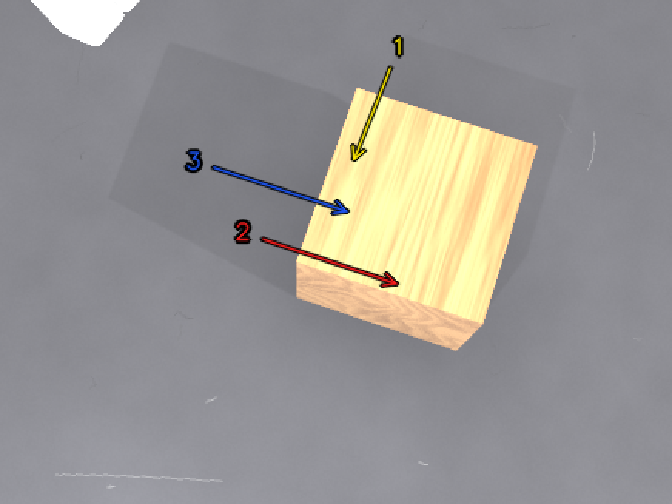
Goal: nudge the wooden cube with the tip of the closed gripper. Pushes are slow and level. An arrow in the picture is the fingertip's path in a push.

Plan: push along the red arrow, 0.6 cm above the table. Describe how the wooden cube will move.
It slides, and turns counterclockwise by about 25° (seen from above).
